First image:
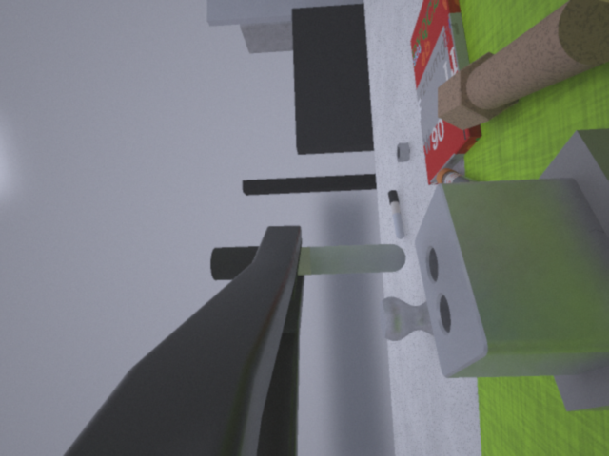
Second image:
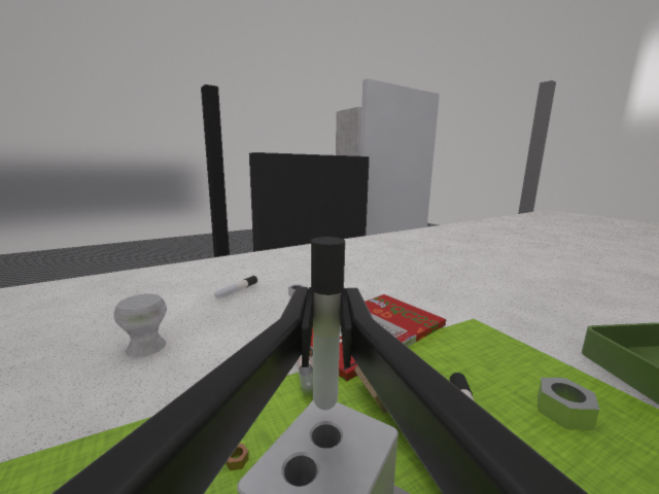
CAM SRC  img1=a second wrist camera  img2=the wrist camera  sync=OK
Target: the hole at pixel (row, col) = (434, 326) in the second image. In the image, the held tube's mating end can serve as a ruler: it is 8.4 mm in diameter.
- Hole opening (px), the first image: (431, 264)
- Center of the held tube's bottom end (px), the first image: (405, 257)
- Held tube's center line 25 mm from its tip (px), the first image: (321, 260)
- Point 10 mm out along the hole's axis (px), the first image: (396, 266)
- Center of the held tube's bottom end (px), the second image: (325, 406)
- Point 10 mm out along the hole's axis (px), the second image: (326, 408)
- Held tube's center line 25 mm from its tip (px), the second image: (326, 339)
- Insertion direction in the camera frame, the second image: [-0.01, 0.97, 0.25]
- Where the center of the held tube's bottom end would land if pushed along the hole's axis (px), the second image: (324, 421)
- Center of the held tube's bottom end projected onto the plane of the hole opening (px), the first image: (426, 256)
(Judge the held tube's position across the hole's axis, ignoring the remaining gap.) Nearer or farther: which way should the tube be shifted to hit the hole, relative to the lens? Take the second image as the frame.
Nearer
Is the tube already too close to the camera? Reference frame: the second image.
No
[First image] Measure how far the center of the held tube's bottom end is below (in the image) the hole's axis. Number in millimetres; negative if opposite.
-2
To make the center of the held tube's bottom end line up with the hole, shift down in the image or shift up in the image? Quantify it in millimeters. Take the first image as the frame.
2 mm down
